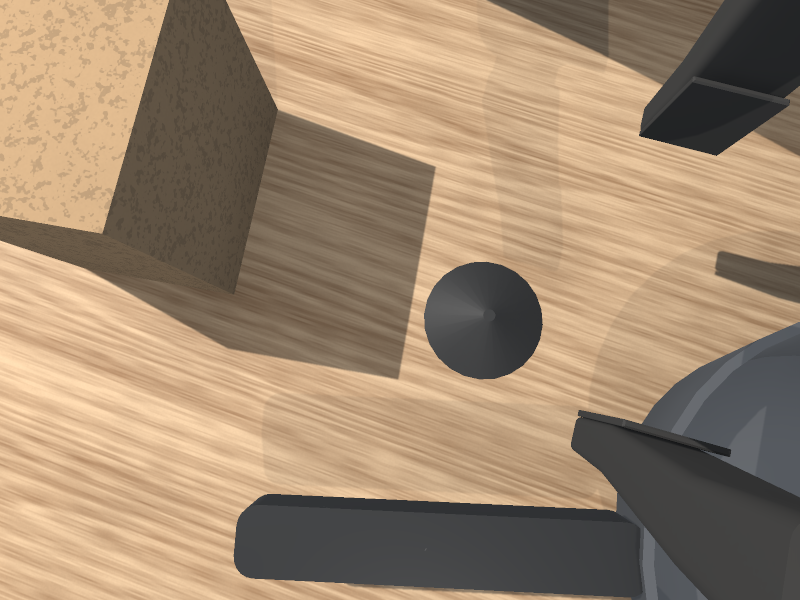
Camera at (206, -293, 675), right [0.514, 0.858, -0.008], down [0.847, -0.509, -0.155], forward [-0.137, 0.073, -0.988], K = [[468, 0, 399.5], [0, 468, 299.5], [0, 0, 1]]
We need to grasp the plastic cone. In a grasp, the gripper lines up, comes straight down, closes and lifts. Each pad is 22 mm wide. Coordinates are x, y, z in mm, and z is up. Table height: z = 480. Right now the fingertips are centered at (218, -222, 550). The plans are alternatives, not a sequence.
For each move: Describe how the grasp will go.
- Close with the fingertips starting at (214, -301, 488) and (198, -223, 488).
It slips out of the fingers as they lift.
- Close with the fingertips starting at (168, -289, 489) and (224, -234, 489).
It slips out of the fingers as they lift.
